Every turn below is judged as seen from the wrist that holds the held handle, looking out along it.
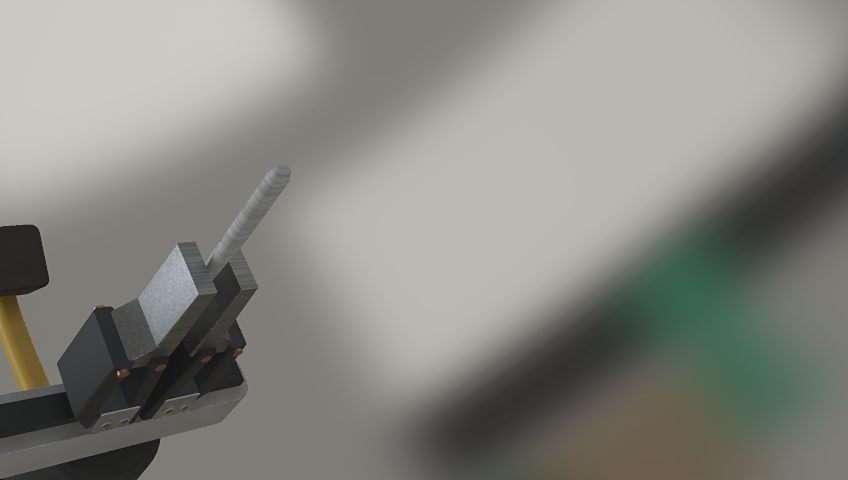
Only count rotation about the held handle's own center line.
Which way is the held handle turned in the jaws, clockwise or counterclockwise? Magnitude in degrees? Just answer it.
12° clockwise
